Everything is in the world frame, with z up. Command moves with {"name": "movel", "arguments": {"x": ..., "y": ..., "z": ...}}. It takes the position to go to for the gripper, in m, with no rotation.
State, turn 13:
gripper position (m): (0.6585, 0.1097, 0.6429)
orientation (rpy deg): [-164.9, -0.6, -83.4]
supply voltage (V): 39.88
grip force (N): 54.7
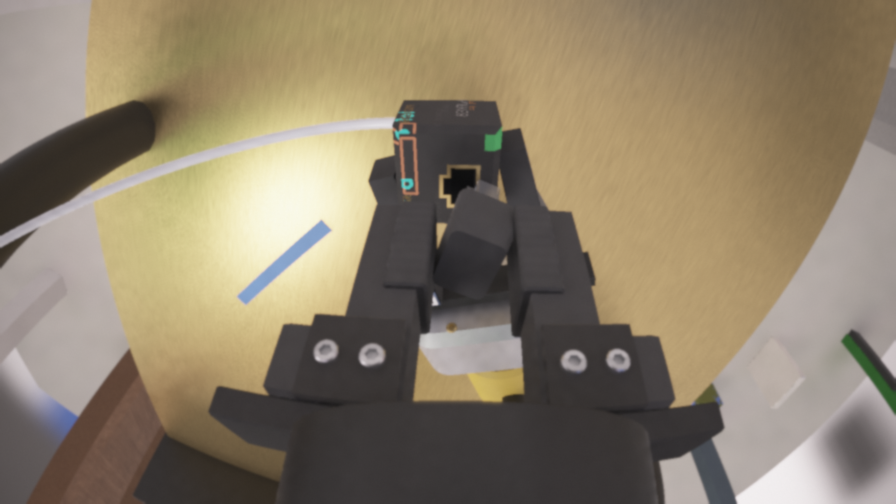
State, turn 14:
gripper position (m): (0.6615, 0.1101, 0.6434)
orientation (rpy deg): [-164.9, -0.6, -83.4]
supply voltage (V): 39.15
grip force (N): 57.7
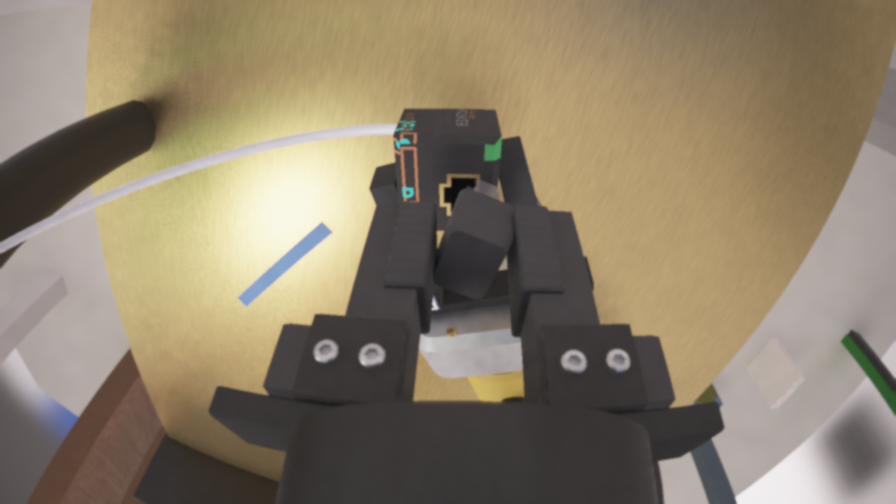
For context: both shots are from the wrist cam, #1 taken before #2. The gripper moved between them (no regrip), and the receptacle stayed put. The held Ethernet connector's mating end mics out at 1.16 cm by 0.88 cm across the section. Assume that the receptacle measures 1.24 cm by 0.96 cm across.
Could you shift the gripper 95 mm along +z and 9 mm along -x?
{"name": "movel", "arguments": {"x": 0.6525, "y": 0.1101, "z": 0.7384}}

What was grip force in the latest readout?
57.7 N

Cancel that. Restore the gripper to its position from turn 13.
{"name": "movel", "arguments": {"x": 0.6585, "y": 0.1097, "z": 0.6429}}
